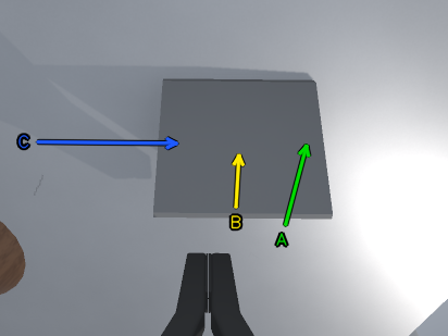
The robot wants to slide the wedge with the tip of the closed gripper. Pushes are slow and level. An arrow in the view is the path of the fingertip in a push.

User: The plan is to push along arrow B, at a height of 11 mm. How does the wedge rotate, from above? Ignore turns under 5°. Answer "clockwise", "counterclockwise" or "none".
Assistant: none
